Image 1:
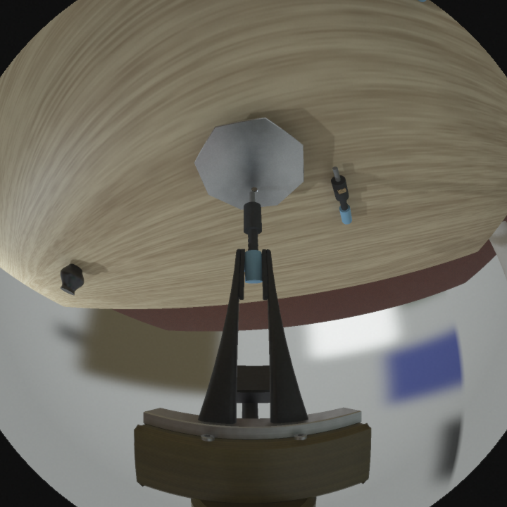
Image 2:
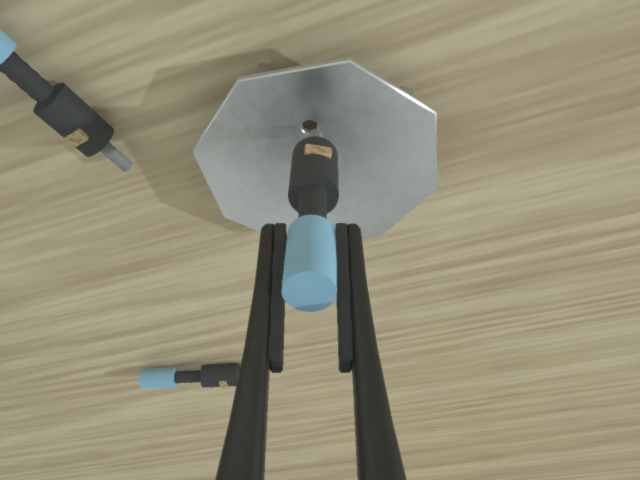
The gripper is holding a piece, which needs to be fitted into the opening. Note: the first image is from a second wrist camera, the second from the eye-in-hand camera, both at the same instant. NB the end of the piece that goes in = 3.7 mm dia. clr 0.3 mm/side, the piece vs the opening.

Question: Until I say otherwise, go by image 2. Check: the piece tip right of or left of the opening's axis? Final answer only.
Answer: Right
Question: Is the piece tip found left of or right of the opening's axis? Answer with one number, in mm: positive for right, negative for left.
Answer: 1.6
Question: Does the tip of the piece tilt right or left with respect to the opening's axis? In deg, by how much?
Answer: 1.2 degrees right
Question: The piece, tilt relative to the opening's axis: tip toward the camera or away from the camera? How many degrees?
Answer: 12.8 degrees away
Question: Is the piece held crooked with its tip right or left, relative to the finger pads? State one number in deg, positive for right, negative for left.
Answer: 1.6
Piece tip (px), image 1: [252, 192]
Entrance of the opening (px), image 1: [254, 189]
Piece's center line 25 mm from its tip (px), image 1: [252, 225]
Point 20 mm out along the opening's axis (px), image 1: [254, 210]
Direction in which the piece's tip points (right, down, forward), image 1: [-0.02, -0.94, 0.34]
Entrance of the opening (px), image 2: [309, 127]
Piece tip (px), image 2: [315, 135]
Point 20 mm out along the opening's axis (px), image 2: [309, 180]
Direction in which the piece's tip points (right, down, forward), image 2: [0.03, -0.60, 0.80]
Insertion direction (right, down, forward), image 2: [0.01, -0.77, 0.64]
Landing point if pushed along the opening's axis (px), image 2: [315, 127]
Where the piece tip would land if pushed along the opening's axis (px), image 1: [252, 189]
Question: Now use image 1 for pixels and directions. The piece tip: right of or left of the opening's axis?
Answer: Left
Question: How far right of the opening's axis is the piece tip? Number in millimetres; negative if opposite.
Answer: -1.6
